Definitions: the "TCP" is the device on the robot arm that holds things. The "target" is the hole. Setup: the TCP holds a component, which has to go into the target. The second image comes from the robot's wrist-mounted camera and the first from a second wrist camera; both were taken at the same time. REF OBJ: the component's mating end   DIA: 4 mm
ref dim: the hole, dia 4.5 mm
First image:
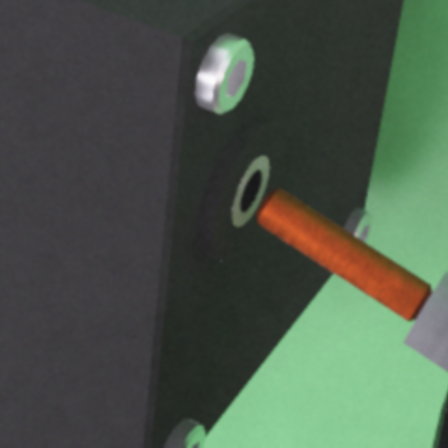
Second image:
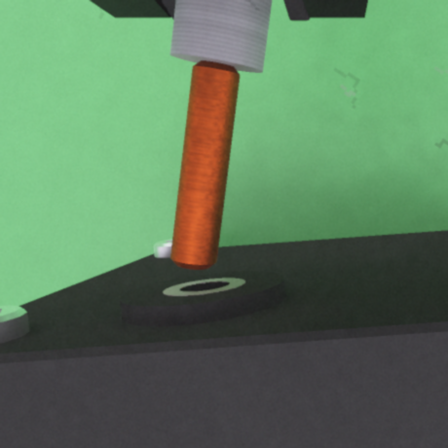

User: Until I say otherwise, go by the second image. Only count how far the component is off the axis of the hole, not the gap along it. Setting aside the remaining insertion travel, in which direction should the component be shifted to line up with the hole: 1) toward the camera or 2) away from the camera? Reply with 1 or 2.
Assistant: 2
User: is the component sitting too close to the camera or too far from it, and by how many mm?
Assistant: too close to the camera, 1 mm
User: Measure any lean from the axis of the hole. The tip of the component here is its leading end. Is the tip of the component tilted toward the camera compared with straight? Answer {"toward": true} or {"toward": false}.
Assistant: {"toward": false}
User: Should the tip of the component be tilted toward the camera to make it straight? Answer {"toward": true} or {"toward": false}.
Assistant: {"toward": true}
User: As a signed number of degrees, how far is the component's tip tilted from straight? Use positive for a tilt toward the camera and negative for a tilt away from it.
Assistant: -4.6°
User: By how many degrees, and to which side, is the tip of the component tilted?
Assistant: 12.6° to the left
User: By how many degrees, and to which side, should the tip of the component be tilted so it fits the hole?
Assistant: 12.6° to the right
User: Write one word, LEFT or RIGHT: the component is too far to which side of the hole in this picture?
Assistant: LEFT
